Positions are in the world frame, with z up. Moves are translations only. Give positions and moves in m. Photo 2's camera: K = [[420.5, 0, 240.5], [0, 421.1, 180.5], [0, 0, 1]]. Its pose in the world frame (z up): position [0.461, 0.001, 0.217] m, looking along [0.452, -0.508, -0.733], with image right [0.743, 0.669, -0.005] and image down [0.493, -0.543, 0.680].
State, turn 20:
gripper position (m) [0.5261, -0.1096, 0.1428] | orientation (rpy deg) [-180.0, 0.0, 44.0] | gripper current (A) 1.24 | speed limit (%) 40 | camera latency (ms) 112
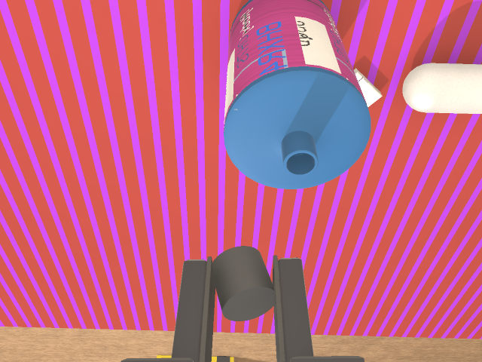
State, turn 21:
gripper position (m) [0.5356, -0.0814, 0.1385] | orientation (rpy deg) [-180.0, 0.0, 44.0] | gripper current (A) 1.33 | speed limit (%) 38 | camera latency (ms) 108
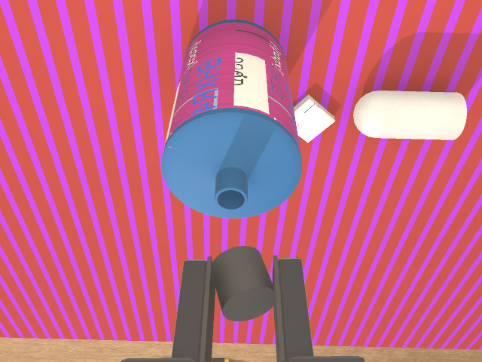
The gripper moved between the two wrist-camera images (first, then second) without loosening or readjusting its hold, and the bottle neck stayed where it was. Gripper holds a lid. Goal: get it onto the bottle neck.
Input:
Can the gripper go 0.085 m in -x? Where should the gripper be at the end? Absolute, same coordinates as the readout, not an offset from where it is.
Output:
[0.4506, -0.0814, 0.1385]
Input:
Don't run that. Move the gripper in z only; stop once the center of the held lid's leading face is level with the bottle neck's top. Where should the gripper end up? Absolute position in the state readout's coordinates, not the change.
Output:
[0.5356, -0.0814, 0.1074]
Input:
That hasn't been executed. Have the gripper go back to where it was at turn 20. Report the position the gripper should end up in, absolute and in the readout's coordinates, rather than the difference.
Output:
[0.5261, -0.1096, 0.1428]
